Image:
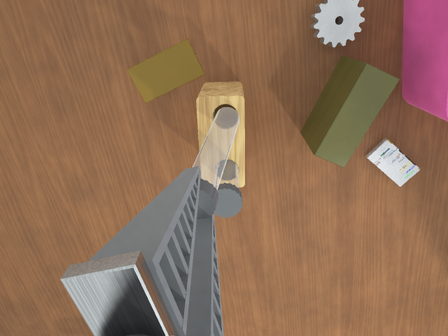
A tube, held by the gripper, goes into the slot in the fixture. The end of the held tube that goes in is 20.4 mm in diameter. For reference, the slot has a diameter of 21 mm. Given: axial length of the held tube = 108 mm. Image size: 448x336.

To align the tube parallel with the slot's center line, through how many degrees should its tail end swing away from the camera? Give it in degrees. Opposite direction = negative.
-13.7

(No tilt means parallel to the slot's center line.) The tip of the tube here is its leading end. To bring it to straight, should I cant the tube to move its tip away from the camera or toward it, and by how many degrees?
Tip away from the camera, 13.7°

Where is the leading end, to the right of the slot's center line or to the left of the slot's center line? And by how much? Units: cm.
Right, 0.2 cm
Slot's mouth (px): (225, 116)
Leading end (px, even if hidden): (228, 117)

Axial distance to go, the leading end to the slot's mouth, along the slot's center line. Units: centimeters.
Unclear at this size: about 0 to 2.5 cm. A closer look would help.
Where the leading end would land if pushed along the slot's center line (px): (228, 116)
